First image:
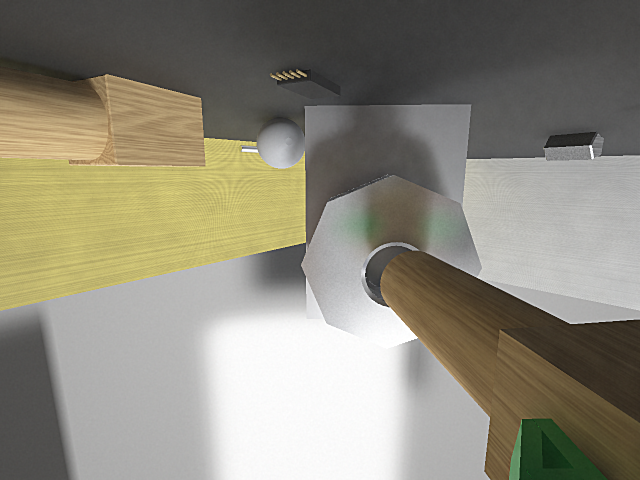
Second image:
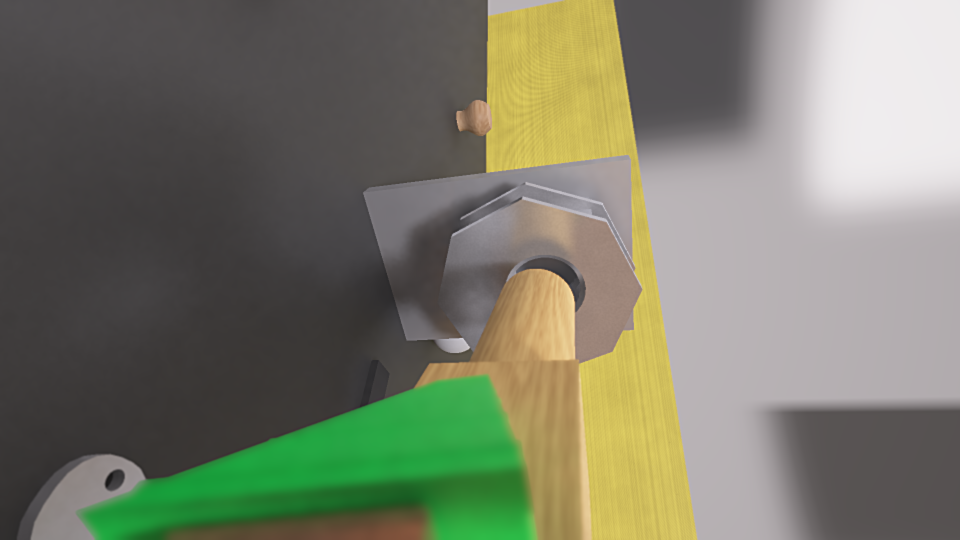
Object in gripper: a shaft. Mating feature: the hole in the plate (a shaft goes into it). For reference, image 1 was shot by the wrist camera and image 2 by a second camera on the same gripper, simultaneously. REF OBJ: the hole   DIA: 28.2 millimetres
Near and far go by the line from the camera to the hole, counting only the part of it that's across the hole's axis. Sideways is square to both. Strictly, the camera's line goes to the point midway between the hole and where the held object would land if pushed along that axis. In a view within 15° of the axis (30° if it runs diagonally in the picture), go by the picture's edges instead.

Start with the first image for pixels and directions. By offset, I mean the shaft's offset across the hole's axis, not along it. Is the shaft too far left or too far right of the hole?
right
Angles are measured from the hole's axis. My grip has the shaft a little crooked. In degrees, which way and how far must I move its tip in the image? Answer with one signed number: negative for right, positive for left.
-10°
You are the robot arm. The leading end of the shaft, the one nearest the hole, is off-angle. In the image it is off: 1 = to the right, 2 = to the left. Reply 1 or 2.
2
